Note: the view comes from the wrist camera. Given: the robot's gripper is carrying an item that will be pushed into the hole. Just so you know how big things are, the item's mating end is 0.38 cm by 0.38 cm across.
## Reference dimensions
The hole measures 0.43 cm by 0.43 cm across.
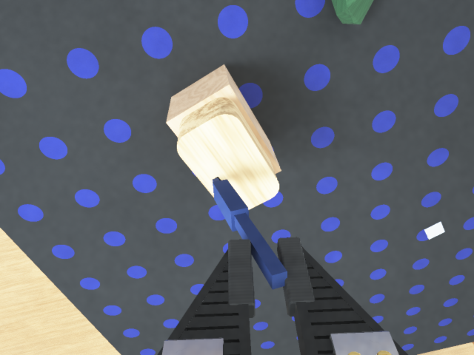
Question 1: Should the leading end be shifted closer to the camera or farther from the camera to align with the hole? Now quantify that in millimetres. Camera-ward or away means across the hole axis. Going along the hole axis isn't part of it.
farther, 1 mm
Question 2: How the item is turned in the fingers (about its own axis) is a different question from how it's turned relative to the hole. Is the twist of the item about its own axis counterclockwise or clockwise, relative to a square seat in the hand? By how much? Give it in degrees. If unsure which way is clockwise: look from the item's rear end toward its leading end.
Unclear from this view: probably between 18° clockwise and 29° counterclockwise. I'd look again from closer, or from another side.
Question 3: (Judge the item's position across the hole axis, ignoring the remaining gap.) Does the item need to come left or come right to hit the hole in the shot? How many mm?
Right, 1 mm
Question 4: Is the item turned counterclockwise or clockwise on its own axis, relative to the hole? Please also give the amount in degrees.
Unclear from this view: probably between 66° clockwise and 19° clockwise. I'd look again from closer, or from another side.
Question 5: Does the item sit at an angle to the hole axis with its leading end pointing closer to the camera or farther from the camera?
farther
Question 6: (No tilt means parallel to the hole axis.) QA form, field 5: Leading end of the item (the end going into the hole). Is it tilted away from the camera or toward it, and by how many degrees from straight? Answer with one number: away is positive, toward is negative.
12°
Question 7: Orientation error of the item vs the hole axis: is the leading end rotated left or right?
left
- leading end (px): (215, 181)
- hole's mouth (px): (217, 180)
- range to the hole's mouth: 19.2 cm
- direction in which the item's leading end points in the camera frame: [-0.31, -0.35, 0.89]
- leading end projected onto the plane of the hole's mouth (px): (215, 179)
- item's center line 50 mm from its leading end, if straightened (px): (220, 241)
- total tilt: 17°
